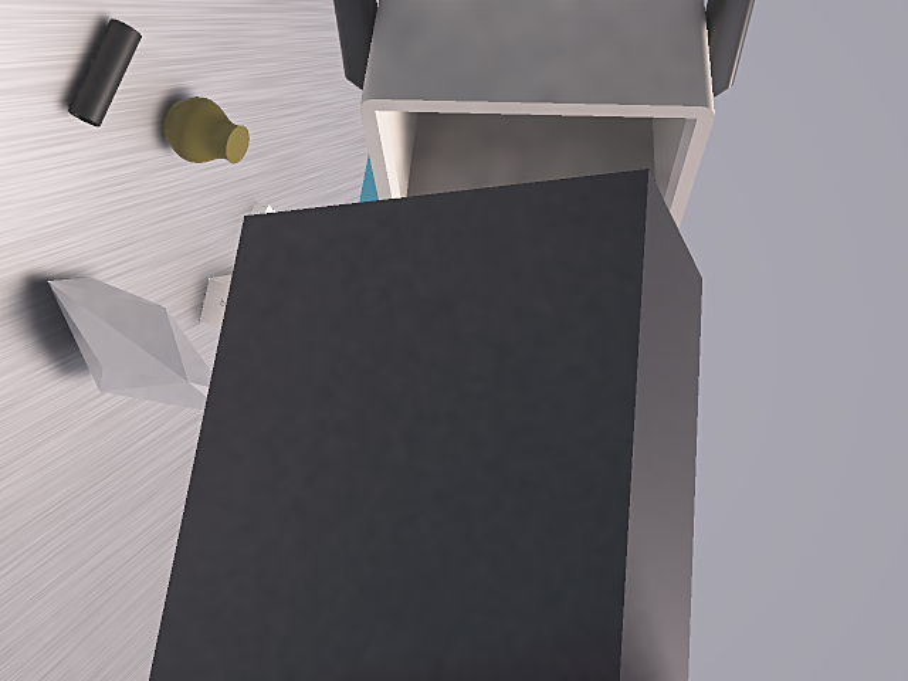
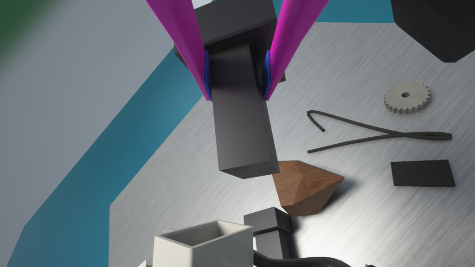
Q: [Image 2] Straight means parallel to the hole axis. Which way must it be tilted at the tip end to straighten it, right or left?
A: left
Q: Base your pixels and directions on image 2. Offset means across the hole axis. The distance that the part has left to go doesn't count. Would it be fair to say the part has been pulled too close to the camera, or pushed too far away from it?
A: pulled
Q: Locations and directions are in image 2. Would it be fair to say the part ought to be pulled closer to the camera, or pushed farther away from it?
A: pushed
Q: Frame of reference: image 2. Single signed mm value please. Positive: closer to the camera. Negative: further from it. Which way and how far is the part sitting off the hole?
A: 13
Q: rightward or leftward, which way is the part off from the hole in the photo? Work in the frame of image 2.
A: rightward
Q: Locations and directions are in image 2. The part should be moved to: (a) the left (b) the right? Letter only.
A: a
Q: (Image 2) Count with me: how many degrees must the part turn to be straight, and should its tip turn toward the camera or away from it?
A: 10 degrees, away from the camera.
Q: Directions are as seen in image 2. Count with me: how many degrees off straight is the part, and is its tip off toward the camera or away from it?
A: 10 degrees, toward the camera.
